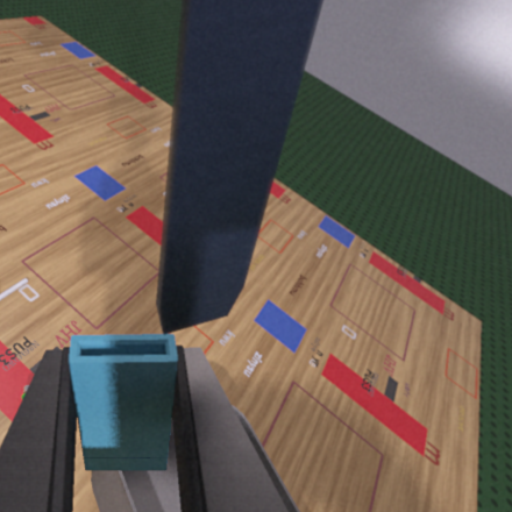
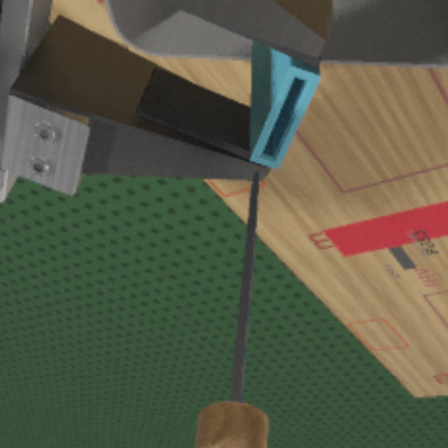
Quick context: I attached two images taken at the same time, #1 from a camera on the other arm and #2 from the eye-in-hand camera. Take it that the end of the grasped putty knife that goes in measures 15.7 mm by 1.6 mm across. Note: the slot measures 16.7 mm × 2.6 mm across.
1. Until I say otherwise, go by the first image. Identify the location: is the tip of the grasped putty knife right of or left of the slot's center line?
right

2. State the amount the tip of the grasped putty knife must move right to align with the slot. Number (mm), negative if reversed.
-13.2

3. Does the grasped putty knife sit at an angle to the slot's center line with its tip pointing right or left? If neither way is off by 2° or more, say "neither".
neither

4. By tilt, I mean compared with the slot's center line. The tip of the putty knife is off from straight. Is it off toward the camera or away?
away

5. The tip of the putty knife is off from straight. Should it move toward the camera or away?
toward

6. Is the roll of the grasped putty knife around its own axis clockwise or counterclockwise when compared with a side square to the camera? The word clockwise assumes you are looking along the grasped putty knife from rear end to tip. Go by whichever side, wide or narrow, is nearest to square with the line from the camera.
counterclockwise

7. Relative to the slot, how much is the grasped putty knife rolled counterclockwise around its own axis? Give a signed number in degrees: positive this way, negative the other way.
19

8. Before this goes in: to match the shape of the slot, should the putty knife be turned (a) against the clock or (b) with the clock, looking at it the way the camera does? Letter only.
b
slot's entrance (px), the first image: [122, 347]
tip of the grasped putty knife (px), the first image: [195, 323]
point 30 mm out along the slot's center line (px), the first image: [120, 227]
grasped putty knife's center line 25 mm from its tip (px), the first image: [214, 218]
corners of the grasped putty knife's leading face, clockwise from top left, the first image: [162, 331], [225, 312], [227, 316], [163, 334]
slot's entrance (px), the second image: [283, 120]
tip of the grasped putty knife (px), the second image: [255, 198]
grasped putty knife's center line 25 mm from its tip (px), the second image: [247, 280]
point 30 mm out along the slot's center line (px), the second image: [287, 215]
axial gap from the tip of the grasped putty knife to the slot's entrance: 7.9 mm
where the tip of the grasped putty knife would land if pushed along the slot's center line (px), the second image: [255, 175]
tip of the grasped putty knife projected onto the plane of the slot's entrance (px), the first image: [191, 350]

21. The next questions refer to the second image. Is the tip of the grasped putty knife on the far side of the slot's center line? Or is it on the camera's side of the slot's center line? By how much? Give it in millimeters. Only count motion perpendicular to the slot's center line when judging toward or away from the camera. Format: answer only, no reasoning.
11.8 mm to the far side

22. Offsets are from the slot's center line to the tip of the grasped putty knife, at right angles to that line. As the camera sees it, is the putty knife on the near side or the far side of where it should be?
the far side

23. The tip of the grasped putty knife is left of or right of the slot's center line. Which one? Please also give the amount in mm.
6.0 mm left
